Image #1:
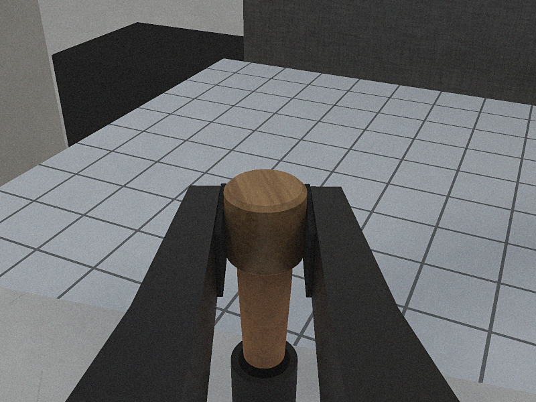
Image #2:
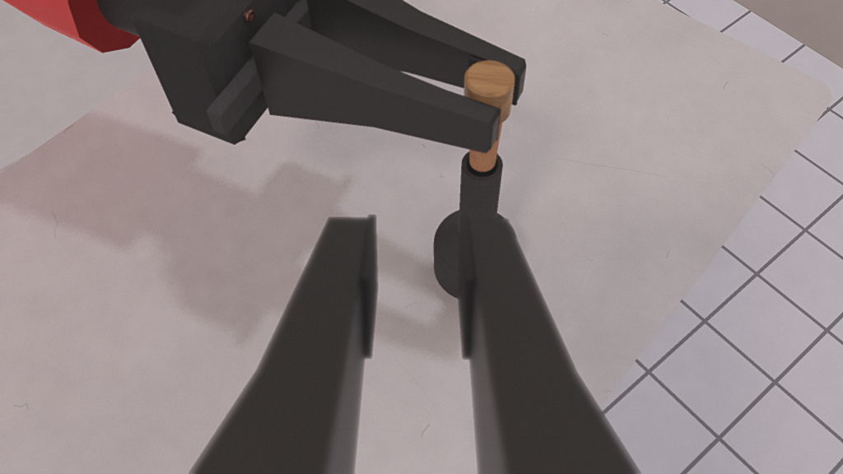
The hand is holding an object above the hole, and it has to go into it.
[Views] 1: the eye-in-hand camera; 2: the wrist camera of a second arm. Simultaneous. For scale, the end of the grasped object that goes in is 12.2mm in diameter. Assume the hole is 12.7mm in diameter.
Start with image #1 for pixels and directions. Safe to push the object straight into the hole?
Yes. It's lined up and straight, so push it straight in.
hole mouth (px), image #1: [264, 358]
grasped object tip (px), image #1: [264, 353]
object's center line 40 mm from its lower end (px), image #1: [265, 214]
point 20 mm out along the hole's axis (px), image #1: [264, 295]
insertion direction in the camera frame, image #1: [-0.01, 0.86, 0.51]
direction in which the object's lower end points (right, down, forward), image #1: [-0.01, 0.86, 0.51]
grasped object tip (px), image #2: [482, 161]
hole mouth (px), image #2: [482, 164]
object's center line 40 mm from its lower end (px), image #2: [488, 90]
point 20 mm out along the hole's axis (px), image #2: [484, 131]
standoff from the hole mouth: 2 mm
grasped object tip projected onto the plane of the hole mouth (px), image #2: [482, 164]
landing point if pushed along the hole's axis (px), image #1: [264, 358]
